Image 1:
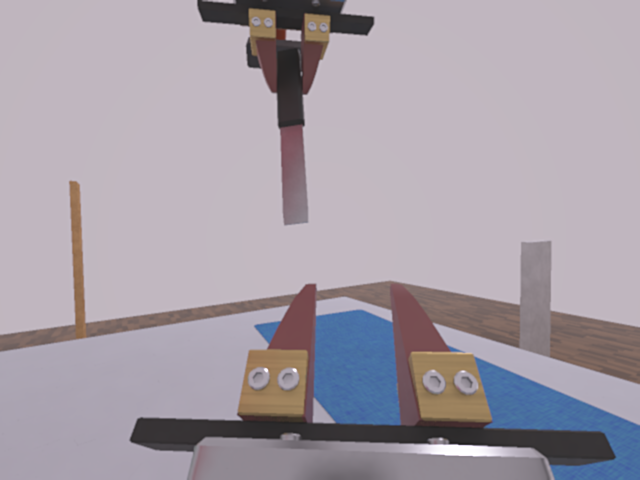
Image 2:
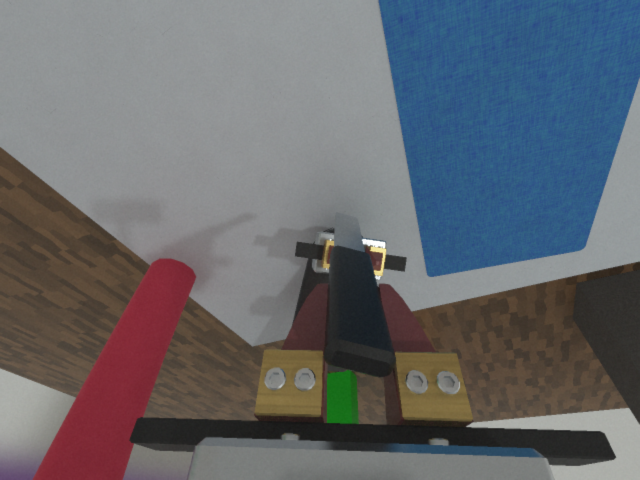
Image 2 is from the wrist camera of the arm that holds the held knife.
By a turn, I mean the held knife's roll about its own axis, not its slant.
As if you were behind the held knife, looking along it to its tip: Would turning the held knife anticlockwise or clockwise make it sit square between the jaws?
anticlockwise
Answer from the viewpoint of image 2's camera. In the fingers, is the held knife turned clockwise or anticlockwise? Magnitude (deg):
15.6 degrees clockwise
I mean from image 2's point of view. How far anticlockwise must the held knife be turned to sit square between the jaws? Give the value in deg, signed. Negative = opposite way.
15.6
